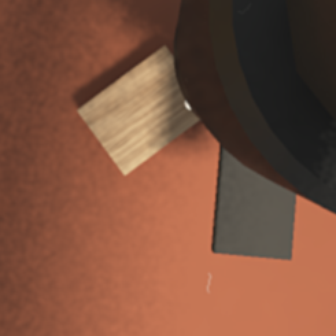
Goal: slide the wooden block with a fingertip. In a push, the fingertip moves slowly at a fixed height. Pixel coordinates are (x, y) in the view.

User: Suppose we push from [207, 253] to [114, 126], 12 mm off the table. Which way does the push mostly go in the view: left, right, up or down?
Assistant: up

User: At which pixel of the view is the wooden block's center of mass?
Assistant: [143, 109]

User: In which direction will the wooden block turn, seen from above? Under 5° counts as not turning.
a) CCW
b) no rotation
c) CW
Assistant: c
